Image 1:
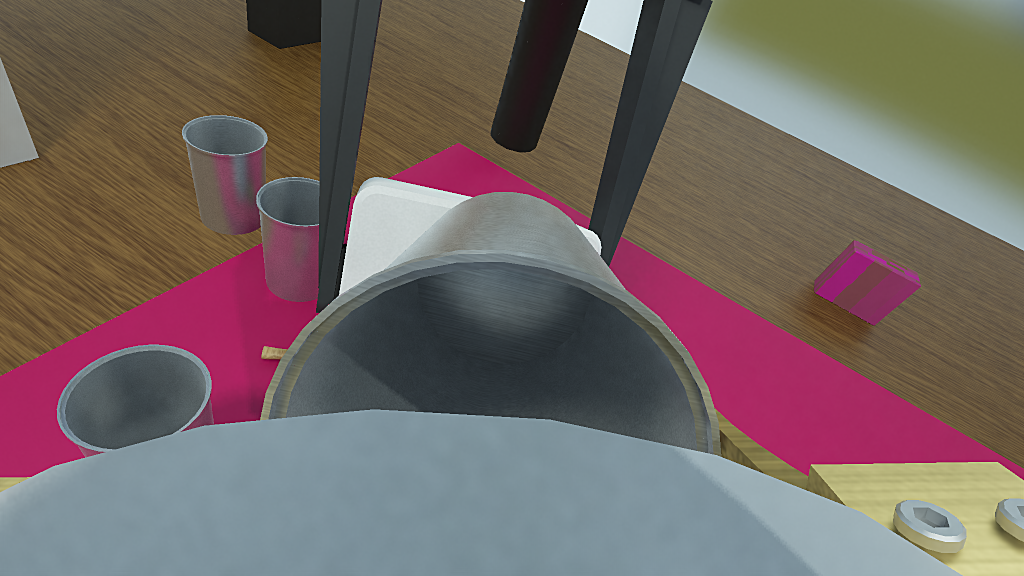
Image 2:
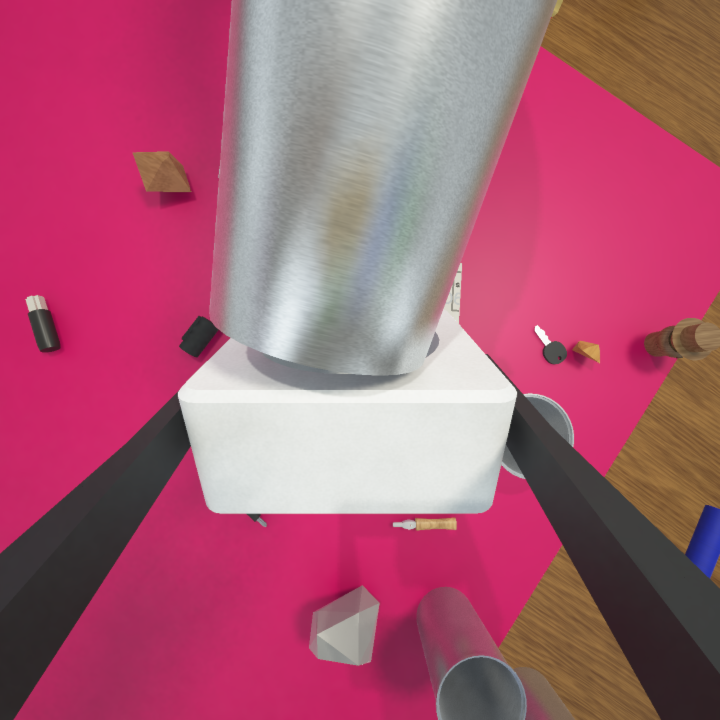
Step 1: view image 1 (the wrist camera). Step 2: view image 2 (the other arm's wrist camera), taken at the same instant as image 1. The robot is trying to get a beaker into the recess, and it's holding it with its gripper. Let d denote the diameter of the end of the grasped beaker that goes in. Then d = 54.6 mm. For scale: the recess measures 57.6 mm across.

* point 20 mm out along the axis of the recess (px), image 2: [347, 271]
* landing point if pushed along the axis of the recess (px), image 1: [499, 276]
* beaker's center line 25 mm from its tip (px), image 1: [502, 313]
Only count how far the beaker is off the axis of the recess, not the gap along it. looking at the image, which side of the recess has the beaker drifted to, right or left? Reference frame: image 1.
right
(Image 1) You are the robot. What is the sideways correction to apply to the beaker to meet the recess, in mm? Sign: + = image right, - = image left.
-10.2 mm
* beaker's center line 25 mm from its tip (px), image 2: [345, 230]
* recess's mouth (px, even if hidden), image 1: [468, 329]
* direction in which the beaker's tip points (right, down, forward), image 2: [-0.25, 0.92, 0.32]
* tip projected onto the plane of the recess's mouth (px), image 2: [324, 357]
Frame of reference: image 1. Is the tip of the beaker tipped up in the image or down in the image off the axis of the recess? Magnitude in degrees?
1 degree up
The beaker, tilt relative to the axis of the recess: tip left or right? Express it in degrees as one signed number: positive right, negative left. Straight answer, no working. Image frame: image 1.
15
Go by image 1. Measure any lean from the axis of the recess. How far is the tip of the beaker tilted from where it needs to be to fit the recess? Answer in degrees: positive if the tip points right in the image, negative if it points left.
+15°
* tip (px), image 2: [323, 330]
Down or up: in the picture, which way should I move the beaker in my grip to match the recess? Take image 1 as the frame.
down
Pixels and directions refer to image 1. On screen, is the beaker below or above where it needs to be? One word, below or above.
above
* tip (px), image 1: [505, 283]
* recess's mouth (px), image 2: [348, 334]
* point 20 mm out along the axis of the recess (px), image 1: [480, 354]
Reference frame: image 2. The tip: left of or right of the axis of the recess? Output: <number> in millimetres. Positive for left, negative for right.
7.3
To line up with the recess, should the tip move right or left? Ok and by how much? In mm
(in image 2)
7.3 mm right
